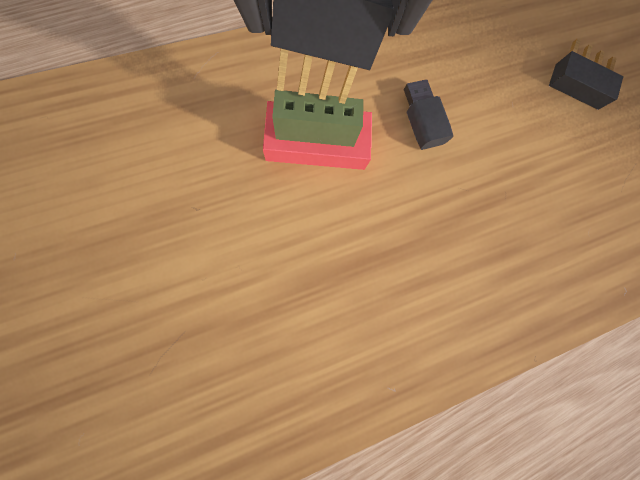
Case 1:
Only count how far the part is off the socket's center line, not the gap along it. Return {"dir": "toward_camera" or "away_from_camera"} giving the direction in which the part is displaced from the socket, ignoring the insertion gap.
{"dir": "away_from_camera"}
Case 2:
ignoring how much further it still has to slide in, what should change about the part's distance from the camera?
make it closer
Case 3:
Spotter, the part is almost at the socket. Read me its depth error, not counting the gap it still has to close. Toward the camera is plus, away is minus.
-1.2 mm
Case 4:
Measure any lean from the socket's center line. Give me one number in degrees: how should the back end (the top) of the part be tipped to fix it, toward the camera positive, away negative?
+19°
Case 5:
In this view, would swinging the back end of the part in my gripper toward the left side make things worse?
No
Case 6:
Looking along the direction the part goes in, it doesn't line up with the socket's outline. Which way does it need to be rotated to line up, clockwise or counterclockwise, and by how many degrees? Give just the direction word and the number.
clockwise 4
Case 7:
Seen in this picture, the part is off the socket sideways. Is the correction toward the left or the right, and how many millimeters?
Toward the right, 3.4 mm
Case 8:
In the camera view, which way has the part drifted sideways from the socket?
To the left
